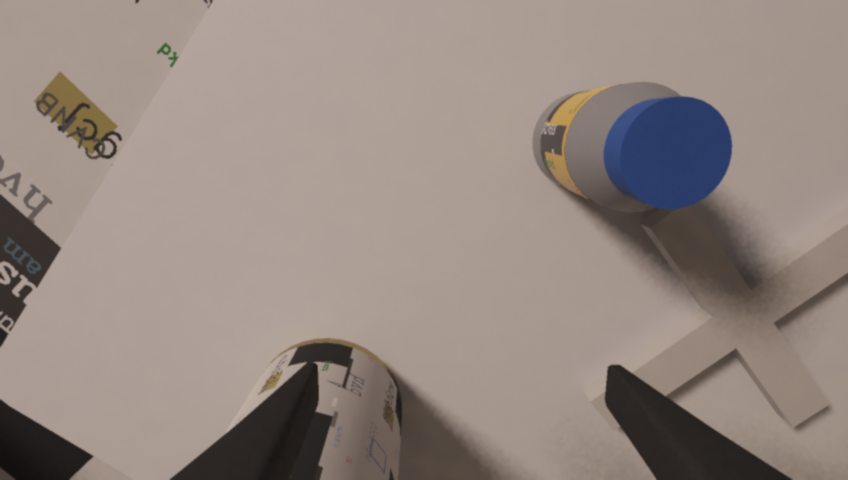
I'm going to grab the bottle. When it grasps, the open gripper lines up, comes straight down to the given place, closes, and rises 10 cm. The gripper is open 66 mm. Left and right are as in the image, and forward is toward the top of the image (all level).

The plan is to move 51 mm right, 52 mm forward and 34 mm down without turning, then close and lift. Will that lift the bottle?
Yes.

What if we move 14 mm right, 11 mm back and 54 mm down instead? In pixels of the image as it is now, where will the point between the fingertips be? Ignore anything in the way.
[491, 335]

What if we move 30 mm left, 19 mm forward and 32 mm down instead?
[348, 265]

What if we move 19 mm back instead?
[461, 457]

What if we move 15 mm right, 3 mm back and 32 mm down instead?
[505, 336]
